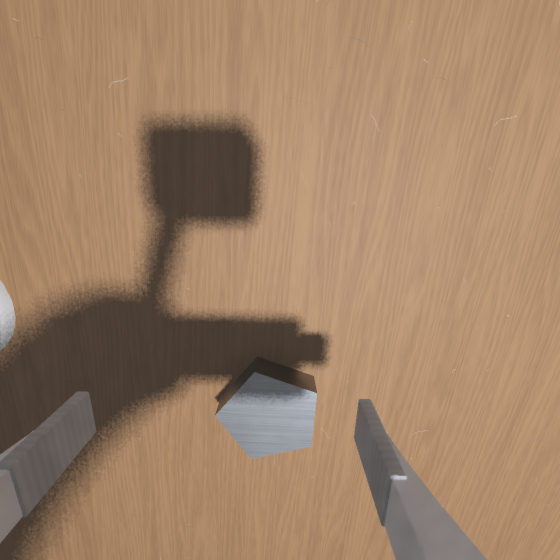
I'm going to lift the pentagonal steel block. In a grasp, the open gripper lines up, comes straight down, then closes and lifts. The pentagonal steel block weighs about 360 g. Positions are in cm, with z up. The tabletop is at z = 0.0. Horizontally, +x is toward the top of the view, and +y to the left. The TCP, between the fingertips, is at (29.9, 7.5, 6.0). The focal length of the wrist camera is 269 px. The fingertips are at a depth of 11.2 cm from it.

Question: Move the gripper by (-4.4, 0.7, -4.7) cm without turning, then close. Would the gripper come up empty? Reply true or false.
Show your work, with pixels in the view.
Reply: Open fingertips: (145, 415) and (319, 419)
Their height above the table: 1.3 cm
Way in: clear.
The fingers overlap it by 0.4 cm from their tips.
Width at the pads: 6.0 cm
Once gripped, the pads press on it head-on.
Weight: about 360 g
Center of mass: (270, 408), 0.3 cm horizontally from the middle of where it's gripped
The pads can hold that.
Answer: false

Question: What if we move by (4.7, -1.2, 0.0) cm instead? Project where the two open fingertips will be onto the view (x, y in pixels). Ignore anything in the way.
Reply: (102, 305) and (396, 313)
